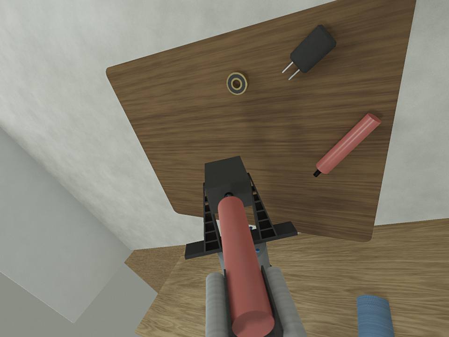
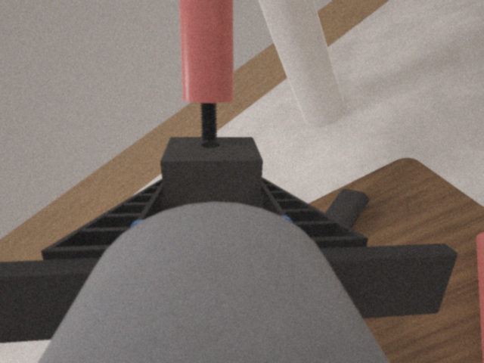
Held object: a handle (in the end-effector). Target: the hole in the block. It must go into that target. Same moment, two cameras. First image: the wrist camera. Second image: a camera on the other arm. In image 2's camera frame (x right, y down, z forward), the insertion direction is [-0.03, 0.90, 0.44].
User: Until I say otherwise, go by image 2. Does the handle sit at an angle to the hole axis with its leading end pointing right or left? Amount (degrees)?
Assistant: 0°
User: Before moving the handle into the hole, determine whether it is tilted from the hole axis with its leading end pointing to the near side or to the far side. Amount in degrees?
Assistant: 5° to the near side
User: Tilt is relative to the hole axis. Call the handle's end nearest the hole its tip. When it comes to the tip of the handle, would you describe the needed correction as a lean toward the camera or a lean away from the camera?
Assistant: Away
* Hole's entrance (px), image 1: [228, 196]
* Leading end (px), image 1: [228, 197]
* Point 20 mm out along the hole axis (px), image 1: [231, 207]
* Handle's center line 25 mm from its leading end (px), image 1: [231, 211]
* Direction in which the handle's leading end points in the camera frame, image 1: [-0.07, -0.35, 0.93]
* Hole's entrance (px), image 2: [210, 144]
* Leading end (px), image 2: [209, 140]
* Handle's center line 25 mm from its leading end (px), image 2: [208, 85]
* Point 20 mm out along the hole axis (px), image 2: [209, 102]
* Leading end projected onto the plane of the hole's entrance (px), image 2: [209, 145]
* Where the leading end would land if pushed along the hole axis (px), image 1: [228, 196]
